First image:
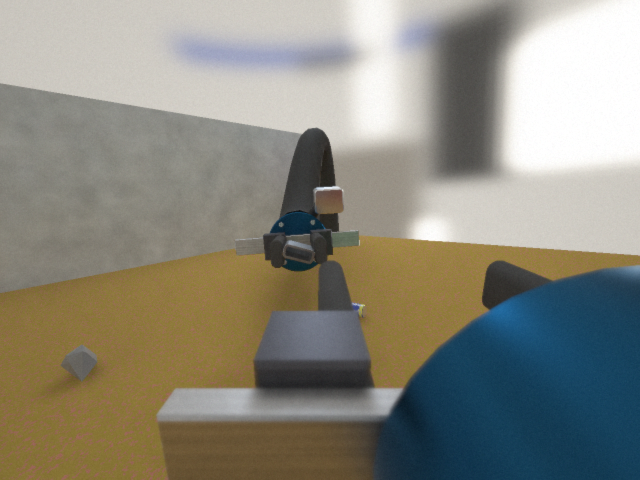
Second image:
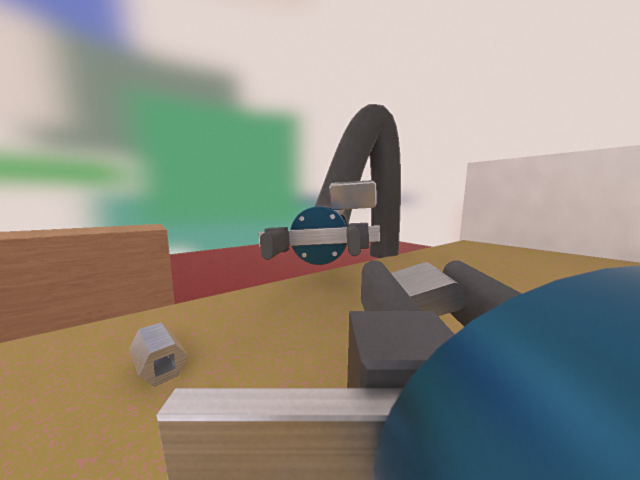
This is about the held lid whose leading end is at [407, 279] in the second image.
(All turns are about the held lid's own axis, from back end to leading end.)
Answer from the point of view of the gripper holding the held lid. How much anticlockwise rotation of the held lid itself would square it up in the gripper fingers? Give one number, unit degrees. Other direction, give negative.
-19.4
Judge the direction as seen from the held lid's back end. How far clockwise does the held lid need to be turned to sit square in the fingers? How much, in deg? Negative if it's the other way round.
19.4
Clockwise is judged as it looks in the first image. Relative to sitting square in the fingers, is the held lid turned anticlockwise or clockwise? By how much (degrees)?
19.4° clockwise
